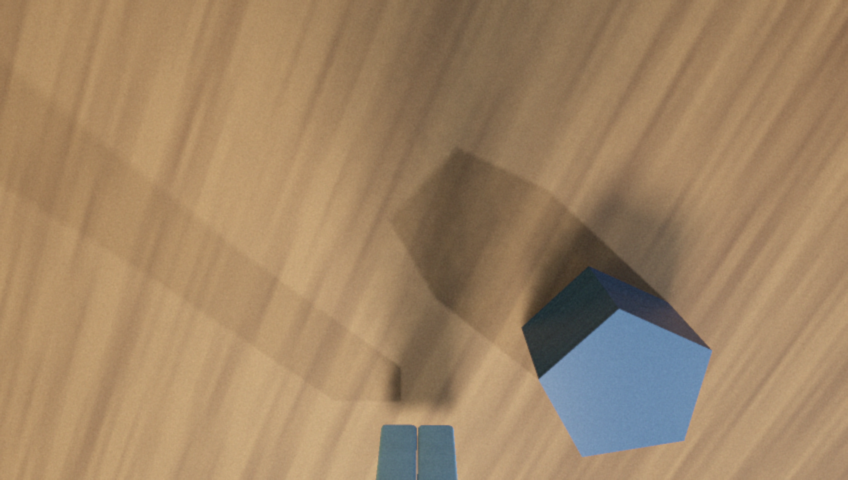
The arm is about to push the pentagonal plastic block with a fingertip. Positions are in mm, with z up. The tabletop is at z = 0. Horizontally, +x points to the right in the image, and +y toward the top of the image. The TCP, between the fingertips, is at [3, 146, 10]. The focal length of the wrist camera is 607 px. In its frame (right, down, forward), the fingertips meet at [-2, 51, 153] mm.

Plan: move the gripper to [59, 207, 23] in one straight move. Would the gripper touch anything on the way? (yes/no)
yes
